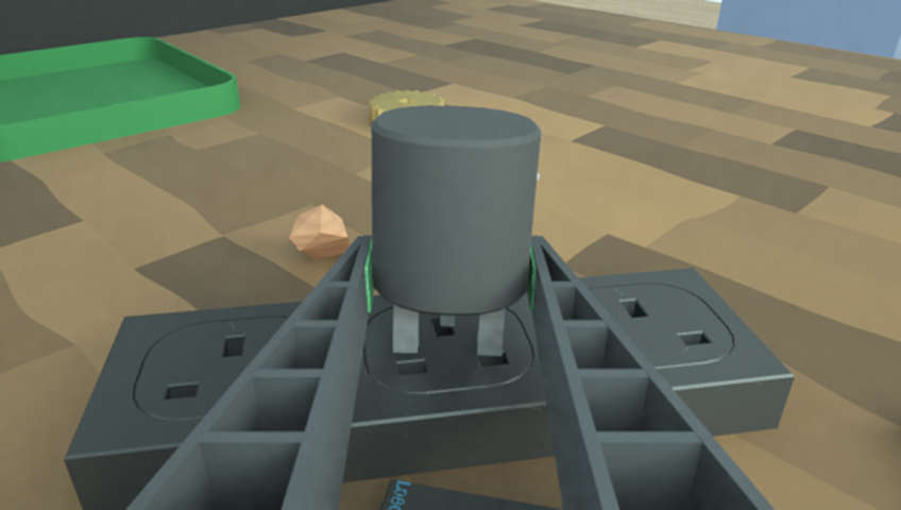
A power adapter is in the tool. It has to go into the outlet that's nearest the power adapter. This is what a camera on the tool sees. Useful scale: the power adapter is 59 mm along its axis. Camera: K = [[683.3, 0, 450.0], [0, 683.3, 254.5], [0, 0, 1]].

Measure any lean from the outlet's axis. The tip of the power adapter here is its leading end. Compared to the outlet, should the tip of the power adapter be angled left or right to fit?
Right.

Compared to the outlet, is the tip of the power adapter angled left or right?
Left.

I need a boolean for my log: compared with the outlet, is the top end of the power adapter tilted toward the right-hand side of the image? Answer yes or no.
yes

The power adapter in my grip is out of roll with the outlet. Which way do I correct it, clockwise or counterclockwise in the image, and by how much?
Counterclockwise, by 10°.

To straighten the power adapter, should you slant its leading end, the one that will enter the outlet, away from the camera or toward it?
away
